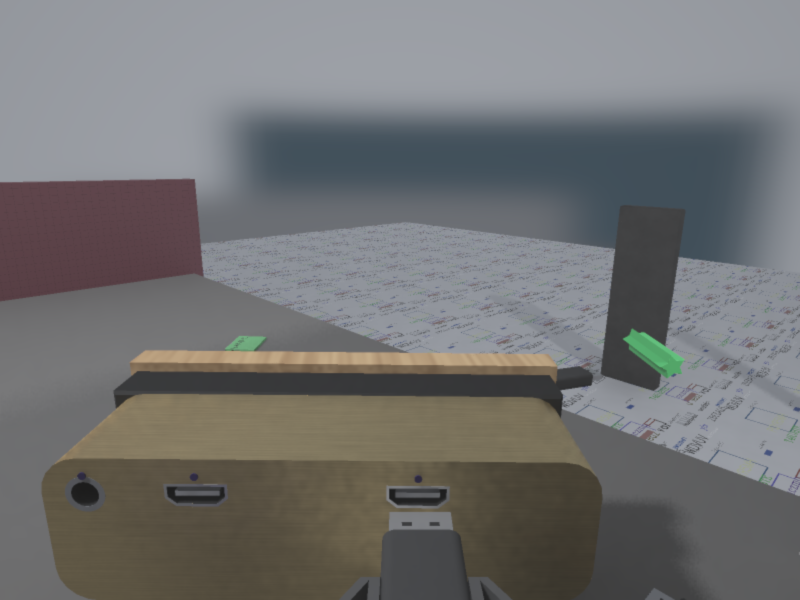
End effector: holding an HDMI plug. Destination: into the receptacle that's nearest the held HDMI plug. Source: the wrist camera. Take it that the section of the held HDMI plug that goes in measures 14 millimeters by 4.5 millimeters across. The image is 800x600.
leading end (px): x=419, y=519
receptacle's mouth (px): x=417, y=497
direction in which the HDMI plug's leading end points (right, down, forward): [0.00, -0.26, 0.97]
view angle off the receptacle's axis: 36°
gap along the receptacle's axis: 11.4 mm
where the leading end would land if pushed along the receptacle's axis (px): x=418, y=489

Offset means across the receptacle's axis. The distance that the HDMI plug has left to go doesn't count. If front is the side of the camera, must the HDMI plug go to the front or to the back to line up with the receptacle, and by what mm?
To the back, 2.1 mm.

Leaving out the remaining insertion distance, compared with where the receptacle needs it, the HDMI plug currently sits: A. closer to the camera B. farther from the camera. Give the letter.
A

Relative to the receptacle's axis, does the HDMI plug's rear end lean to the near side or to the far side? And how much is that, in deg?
0°
